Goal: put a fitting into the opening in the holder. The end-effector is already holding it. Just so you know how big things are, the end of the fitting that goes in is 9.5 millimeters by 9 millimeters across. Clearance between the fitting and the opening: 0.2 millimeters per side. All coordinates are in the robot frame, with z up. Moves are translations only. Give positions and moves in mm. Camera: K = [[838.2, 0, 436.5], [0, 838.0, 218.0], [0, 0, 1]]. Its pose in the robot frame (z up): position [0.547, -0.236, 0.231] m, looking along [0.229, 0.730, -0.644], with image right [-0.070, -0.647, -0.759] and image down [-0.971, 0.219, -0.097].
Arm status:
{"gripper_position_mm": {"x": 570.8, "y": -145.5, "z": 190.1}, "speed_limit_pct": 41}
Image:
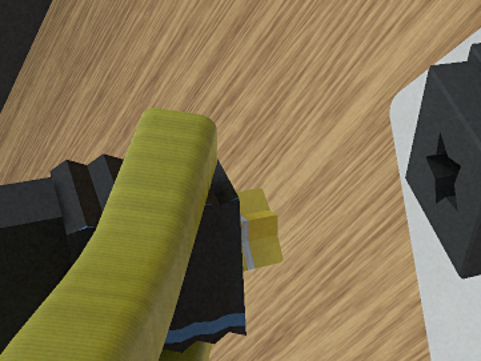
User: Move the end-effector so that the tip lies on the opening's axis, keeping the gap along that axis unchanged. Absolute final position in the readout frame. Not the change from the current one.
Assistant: {"x": 573.1, "y": -147.7, "z": 191.4}

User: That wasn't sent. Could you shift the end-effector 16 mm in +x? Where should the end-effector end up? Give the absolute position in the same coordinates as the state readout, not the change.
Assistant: {"x": 586.8, "y": -145.5, "z": 190.1}

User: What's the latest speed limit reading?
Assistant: 41%
